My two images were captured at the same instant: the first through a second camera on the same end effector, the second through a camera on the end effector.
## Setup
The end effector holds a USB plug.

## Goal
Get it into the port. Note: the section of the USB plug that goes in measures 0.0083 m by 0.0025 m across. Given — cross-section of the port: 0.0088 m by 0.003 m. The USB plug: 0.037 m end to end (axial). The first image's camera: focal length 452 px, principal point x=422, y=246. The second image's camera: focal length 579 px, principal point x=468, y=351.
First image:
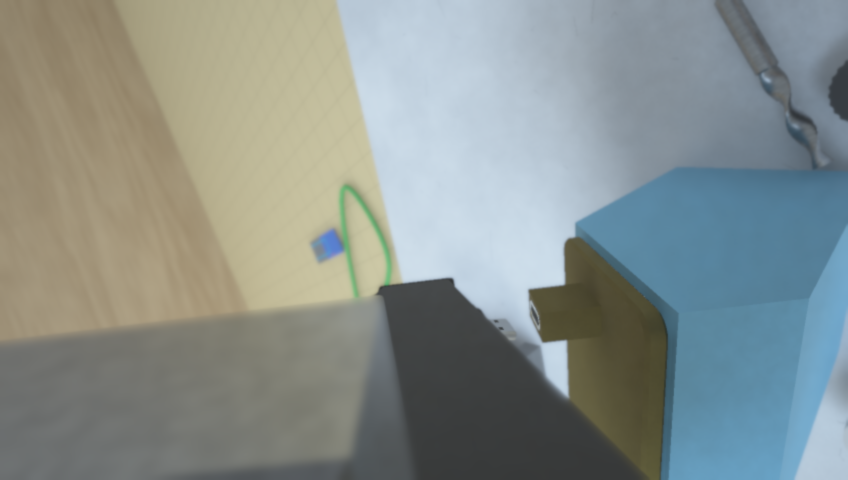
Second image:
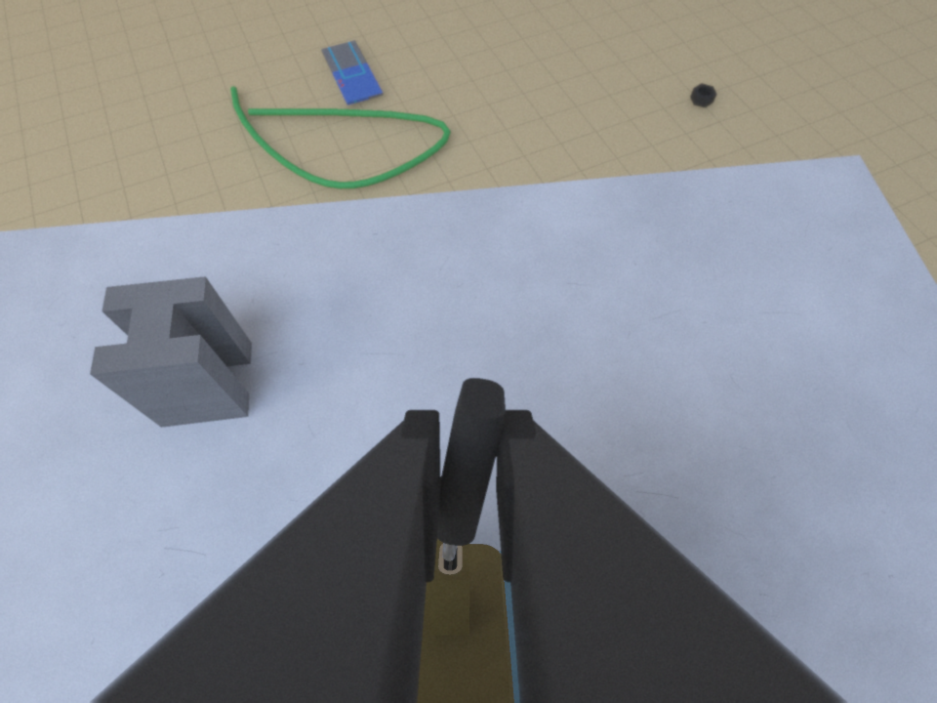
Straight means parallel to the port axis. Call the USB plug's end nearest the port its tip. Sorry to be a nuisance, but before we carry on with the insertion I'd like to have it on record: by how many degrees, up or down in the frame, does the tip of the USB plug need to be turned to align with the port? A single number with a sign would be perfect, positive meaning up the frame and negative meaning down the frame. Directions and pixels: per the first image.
+4°

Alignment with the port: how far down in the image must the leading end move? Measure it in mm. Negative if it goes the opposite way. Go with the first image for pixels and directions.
-2.8

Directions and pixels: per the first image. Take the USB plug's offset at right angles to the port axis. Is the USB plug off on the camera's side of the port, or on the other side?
the camera's side

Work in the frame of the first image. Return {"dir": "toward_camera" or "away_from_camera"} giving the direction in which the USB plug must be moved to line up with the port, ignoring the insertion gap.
{"dir": "away_from_camera"}

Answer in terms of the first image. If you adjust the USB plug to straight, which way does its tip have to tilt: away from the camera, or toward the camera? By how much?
Toward the camera, 14 degrees

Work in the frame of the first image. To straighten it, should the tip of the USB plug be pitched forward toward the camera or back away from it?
The tip should be pitched forward toward the camera.

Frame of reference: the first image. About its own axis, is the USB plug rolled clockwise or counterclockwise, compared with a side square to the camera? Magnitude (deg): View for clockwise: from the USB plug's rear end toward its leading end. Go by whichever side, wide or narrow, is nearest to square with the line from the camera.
clockwise, 30°
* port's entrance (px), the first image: x=534, y=314
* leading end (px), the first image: x=510, y=328
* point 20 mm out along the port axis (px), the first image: x=458, y=323
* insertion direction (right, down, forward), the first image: [0.99, -0.12, -0.04]
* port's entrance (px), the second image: x=450, y=557
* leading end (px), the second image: x=448, y=545
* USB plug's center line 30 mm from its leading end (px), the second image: x=475, y=430
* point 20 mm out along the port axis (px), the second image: x=449, y=478
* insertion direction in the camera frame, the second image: [0.00, 0.94, 0.33]
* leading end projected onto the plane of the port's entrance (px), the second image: x=449, y=574
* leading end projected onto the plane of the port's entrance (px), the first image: x=540, y=325
